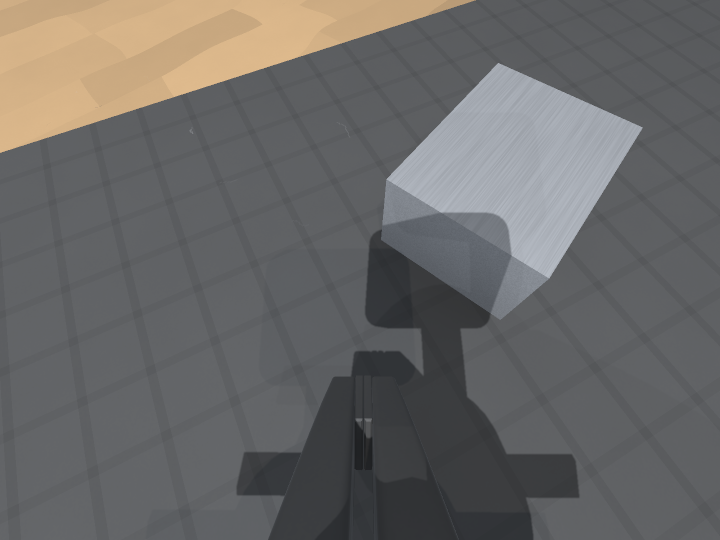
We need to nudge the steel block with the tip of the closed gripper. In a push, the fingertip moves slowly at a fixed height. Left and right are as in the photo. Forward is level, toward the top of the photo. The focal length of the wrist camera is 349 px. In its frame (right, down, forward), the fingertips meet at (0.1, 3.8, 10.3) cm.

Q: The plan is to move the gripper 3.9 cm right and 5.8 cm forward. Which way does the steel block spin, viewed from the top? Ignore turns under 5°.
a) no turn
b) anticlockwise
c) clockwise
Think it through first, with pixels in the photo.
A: The push goes from (363, 397) to (470, 229).
In the photo, it goes mostly up.
The center of mass is at (499, 189). Projected to the push's height, it's at (504, 179).
The push's line passes through the center of mass.
Pushing up, through the center of mass, slides it with almost no turn.
Answer: a

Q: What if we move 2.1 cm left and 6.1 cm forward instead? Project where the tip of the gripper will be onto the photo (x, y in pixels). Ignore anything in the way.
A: (306, 223)
